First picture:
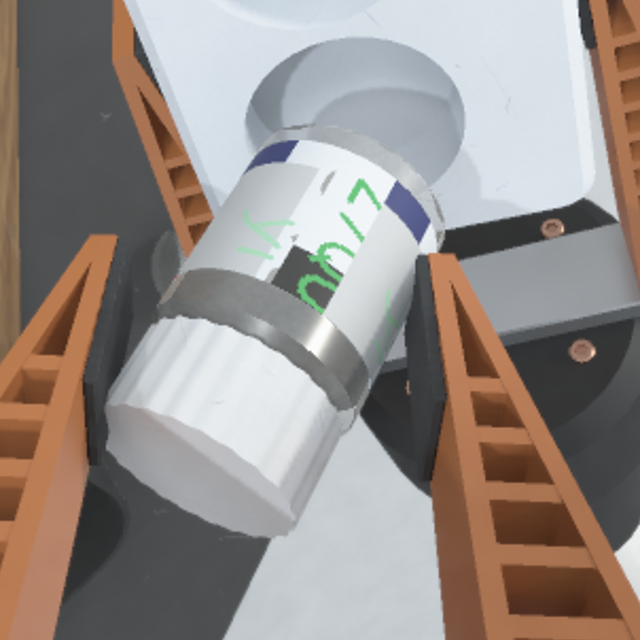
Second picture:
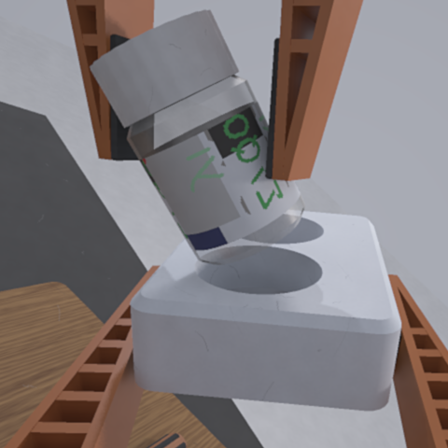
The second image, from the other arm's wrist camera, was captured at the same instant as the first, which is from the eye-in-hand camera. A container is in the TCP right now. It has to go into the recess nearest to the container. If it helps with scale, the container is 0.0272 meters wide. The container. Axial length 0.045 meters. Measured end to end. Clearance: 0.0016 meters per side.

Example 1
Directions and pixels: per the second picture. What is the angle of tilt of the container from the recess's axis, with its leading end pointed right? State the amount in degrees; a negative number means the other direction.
29
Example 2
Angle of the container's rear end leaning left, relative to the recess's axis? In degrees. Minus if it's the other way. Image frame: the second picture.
29
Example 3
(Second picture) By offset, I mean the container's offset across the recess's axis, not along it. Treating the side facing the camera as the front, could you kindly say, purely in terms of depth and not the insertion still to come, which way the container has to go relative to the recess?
Toward the back
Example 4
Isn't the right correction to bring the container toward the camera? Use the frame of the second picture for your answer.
No
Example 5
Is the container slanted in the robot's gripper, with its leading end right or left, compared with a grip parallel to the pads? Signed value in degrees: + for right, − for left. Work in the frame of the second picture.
24
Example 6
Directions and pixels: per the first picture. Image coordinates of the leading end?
(355, 189)
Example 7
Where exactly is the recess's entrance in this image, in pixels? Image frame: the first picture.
(354, 130)
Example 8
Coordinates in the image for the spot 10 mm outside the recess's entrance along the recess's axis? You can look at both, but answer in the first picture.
(358, 177)
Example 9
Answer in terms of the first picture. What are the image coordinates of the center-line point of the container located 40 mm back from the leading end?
(212, 439)
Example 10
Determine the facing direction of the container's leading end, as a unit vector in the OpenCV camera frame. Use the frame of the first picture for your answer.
[0.43, -0.72, 0.55]
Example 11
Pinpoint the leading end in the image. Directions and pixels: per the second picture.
(254, 236)
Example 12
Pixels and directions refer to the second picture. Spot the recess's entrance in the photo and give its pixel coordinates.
(259, 267)
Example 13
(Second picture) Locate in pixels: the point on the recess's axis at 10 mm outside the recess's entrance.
(261, 227)
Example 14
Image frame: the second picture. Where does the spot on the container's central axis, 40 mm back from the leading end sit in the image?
(163, 63)
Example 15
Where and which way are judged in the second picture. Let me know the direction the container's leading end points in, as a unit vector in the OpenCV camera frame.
[0.41, 0.83, 0.37]
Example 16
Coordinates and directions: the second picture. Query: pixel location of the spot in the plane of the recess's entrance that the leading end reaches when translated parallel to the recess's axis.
(253, 271)
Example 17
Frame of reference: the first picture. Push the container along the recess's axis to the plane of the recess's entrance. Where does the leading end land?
(352, 149)
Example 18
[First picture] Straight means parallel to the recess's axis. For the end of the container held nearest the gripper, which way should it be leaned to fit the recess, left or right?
right
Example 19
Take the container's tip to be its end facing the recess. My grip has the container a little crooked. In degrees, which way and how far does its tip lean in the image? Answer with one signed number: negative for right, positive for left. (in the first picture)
-28°
